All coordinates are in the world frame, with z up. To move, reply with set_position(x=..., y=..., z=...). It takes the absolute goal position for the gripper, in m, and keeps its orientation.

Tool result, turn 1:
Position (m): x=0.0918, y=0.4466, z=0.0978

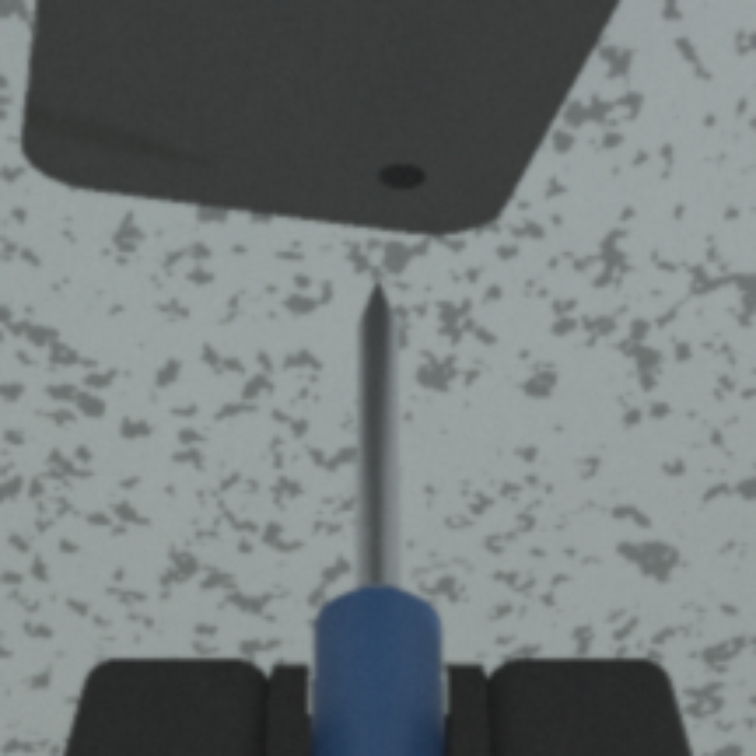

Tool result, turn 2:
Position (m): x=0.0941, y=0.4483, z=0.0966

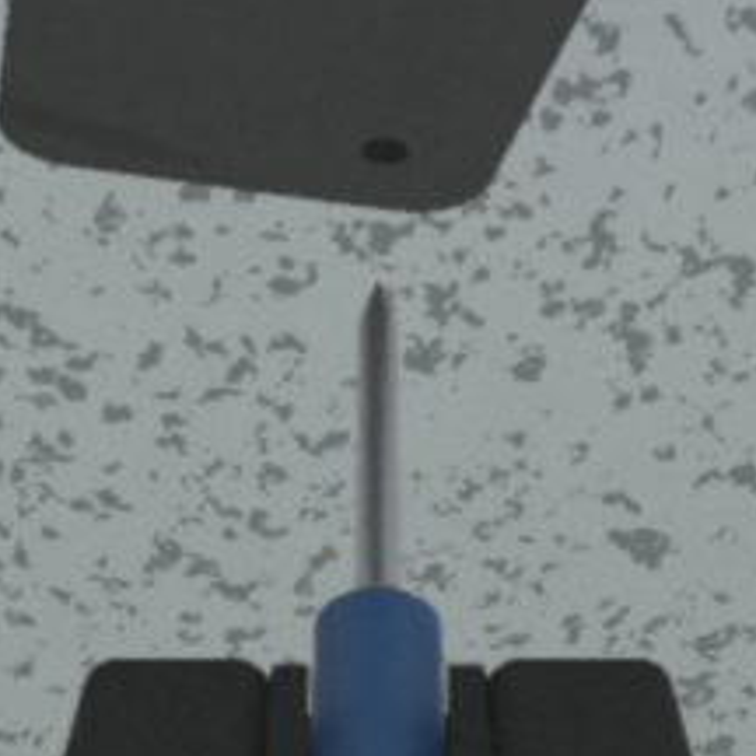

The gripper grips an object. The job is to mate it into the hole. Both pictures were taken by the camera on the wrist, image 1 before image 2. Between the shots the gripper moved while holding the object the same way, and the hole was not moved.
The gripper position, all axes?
x=0.0941, y=0.4483, z=0.0966

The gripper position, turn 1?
x=0.0918, y=0.4466, z=0.0978
